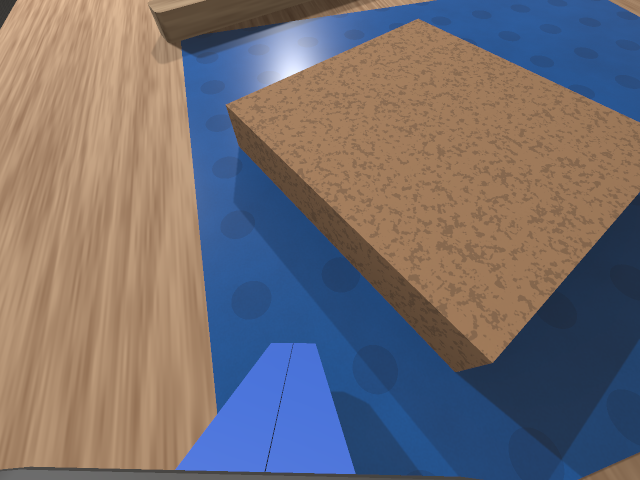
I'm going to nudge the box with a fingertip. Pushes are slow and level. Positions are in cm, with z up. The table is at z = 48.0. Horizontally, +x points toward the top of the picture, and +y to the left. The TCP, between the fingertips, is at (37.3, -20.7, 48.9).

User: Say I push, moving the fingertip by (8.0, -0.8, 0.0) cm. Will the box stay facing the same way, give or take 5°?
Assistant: No

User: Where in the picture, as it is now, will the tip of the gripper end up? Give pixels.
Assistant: (317, 176)

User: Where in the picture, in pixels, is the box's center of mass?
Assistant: (431, 144)

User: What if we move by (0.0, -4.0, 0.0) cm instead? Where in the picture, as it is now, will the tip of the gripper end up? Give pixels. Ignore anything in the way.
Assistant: (408, 348)
